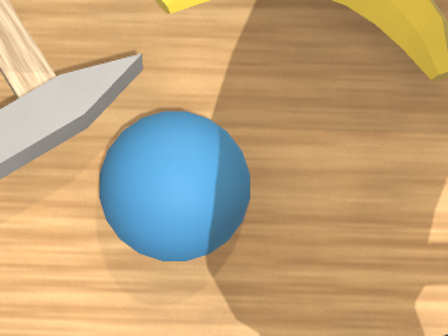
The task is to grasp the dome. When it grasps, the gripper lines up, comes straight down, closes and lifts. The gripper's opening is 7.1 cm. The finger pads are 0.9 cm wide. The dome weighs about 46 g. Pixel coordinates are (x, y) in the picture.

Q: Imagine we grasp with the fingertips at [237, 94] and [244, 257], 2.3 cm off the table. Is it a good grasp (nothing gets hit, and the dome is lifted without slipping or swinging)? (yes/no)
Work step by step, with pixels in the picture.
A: Way in: clear.
The fingers overlap it by 0.1 cm from their tips.
They only catch its edge, so the first finger pushes it aside.
Answer: no
